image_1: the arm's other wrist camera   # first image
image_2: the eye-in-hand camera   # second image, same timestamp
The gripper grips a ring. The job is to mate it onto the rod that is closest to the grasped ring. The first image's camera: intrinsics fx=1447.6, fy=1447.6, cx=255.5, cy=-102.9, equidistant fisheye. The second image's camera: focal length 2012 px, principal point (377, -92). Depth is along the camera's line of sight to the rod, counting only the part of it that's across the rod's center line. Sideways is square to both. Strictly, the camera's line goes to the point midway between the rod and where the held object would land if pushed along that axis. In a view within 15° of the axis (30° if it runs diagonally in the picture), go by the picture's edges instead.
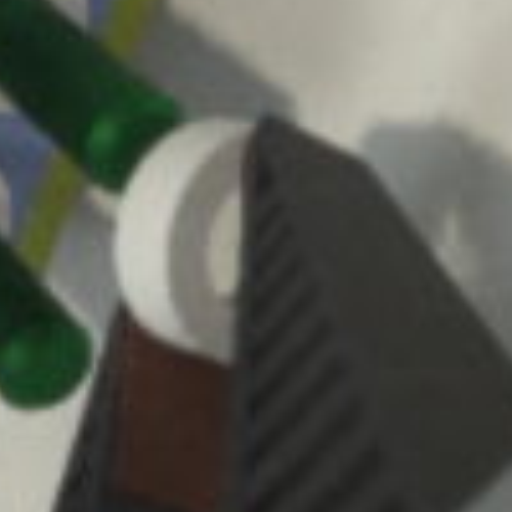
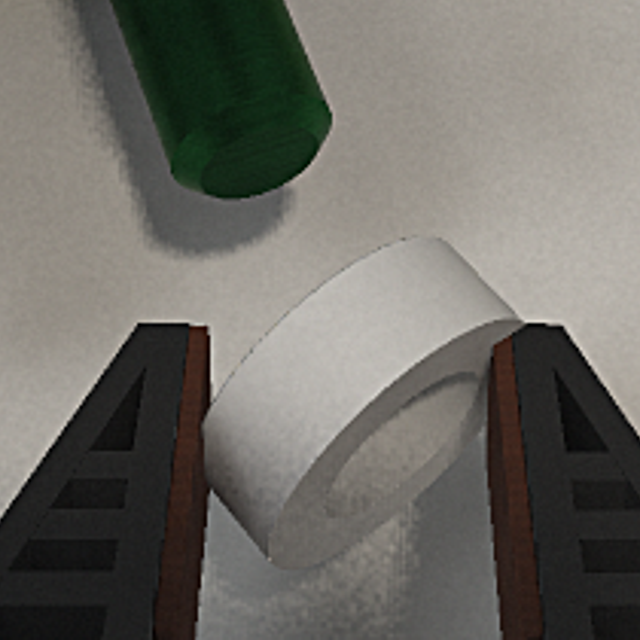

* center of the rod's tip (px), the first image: (145, 151)
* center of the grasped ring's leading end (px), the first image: (211, 233)
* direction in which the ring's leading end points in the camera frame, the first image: [-0.64, 0.03, 0.77]
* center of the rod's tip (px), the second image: (259, 163)
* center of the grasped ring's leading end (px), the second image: (326, 358)
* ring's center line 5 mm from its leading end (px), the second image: (366, 403)
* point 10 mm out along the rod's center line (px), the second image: (297, 260)
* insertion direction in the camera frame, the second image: [-0.35, -0.75, 0.56]
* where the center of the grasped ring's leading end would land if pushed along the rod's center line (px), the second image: (246, 150)
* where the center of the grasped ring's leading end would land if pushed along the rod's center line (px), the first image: (123, 156)
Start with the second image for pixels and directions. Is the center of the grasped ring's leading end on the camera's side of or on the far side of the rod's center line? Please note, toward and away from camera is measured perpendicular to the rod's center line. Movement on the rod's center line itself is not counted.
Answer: camera's side
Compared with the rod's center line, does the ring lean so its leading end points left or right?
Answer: left
